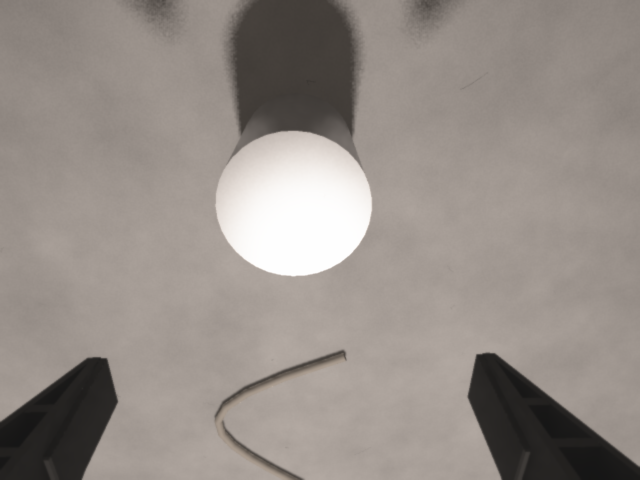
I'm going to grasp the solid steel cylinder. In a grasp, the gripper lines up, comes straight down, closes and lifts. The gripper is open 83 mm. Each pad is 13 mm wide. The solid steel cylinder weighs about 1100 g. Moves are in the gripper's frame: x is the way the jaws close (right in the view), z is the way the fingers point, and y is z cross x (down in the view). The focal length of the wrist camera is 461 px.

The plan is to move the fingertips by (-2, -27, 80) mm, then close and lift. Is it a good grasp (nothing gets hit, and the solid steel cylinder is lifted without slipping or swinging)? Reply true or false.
true

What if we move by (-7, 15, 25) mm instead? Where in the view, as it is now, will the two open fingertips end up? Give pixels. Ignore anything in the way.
(129, 357) and (411, 354)

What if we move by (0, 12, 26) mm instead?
(155, 346) and (436, 343)
